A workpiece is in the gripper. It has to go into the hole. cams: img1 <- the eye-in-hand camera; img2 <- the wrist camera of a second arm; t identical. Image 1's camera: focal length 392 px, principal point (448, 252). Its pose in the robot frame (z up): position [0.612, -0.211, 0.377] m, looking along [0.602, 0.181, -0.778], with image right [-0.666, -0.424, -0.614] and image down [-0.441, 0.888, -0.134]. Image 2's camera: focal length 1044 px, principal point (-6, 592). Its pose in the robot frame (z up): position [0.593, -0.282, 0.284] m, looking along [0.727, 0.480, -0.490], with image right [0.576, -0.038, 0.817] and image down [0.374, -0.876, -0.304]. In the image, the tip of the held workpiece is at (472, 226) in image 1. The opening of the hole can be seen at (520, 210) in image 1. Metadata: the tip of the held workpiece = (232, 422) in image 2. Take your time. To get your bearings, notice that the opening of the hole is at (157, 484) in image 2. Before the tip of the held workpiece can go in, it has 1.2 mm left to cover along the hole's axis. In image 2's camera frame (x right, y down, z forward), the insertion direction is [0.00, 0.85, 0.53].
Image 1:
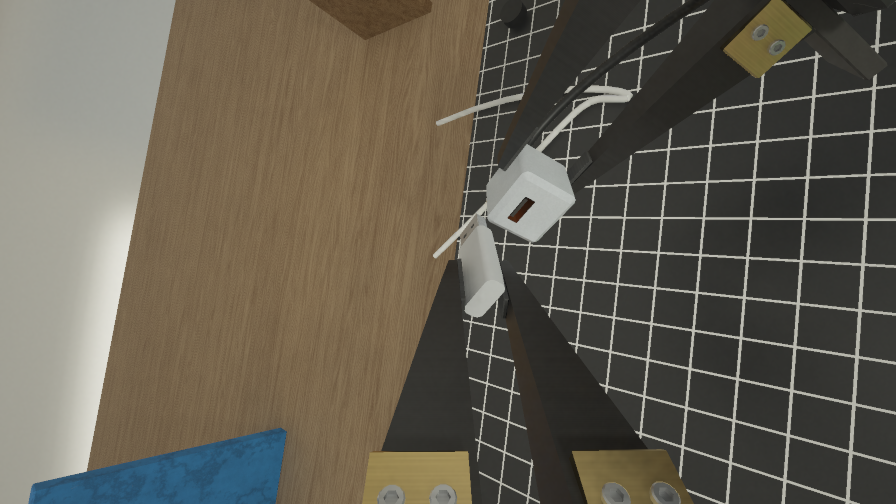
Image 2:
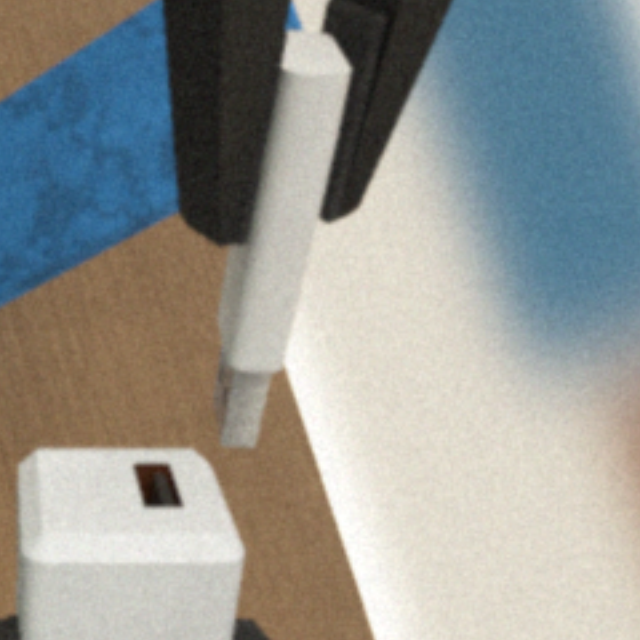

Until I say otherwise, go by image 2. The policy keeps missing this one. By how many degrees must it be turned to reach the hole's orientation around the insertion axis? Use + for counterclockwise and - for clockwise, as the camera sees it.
3.2°

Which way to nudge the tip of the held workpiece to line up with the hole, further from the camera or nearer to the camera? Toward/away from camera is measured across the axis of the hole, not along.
nearer

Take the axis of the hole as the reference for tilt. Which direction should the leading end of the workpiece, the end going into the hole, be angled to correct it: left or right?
right

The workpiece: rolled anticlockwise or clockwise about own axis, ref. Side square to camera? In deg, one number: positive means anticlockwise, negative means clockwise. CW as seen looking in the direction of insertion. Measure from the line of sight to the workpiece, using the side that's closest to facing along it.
12.4

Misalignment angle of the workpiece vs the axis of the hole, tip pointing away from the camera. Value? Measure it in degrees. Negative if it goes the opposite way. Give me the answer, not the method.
10.4

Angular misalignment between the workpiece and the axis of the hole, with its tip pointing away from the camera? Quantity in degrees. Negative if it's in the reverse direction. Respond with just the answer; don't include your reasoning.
10.4

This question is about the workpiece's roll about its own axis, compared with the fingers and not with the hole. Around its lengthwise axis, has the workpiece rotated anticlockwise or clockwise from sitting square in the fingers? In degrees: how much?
clockwise, 31.0°
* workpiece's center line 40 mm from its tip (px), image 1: (482, 286)
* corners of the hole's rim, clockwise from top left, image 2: (132, 463), (169, 463), (184, 508), (143, 508)
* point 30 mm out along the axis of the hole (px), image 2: (180, 233)
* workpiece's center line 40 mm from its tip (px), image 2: (295, 114)
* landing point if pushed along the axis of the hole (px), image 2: (231, 430)
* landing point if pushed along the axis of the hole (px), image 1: (472, 225)
